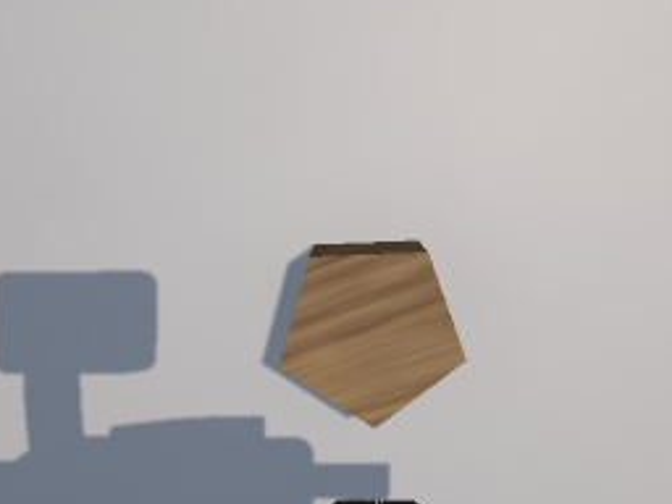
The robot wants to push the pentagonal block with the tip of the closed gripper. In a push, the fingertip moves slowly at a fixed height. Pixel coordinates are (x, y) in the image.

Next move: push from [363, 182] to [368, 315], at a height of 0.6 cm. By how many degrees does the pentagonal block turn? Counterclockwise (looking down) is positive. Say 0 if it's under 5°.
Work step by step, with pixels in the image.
In the image, it goes mostly down.
The center of mass is at [369, 323]. Projected to the push's height, it's at [368, 316].
The push's line passes through the center of mass.
Pushing down, through the center of mass, slides it with almost no turn.
Answer: 0
